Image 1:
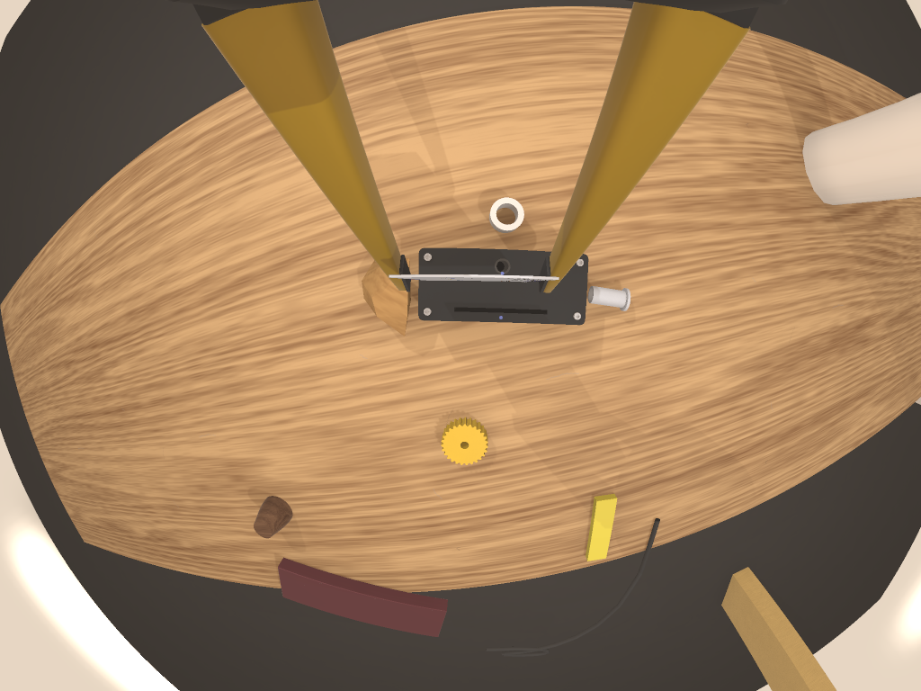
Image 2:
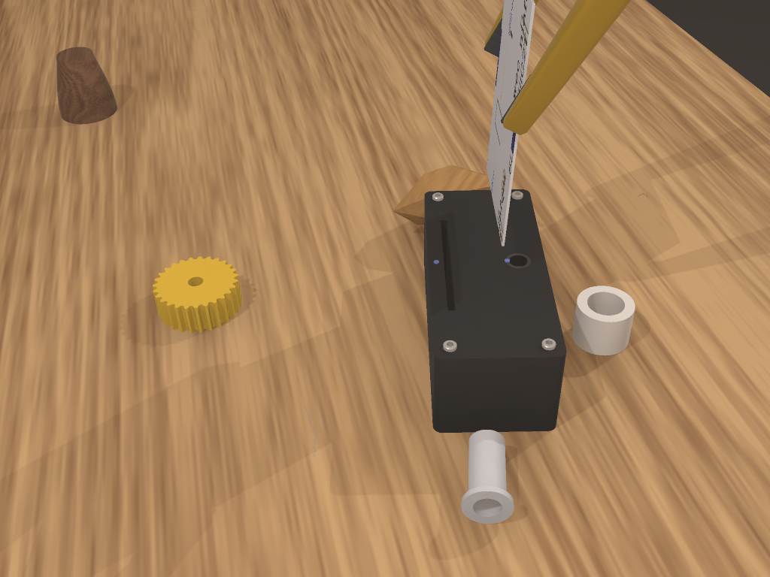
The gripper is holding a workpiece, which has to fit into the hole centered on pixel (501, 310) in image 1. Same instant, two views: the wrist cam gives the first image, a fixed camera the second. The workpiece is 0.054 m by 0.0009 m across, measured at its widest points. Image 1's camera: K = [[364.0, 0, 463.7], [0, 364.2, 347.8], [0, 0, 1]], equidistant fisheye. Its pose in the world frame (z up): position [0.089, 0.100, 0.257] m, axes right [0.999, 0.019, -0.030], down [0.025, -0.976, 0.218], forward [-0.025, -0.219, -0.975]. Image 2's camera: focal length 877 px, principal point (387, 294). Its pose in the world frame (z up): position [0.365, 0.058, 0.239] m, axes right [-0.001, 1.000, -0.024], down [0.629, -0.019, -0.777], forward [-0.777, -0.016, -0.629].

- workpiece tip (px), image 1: (476, 280)
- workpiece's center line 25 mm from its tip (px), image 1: (475, 279)
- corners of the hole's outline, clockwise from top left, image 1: (454, 307), (547, 309), (547, 314), (454, 311)
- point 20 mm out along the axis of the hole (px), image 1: (503, 314)
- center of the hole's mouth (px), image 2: (447, 262)
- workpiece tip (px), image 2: (494, 205)
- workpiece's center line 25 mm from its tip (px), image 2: (501, 145)
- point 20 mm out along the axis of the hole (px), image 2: (448, 217)
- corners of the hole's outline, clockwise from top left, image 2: (440, 220), (447, 219), (455, 310), (447, 310)
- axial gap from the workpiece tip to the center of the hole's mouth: 14.8 mm
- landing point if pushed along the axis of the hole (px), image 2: (492, 237)
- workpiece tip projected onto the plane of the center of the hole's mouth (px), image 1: (476, 279)

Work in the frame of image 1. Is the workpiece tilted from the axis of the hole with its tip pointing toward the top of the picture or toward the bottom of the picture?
down

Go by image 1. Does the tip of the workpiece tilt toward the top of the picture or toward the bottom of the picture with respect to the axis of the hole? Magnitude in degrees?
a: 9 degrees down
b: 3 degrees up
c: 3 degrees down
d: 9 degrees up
c

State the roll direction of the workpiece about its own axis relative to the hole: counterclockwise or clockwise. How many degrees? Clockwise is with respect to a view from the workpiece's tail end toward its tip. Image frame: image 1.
1 degree counterclockwise

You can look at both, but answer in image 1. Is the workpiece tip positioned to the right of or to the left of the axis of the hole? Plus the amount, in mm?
15.0 mm left

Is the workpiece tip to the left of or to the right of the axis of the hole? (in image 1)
left

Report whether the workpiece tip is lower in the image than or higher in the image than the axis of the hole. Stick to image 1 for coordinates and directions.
higher
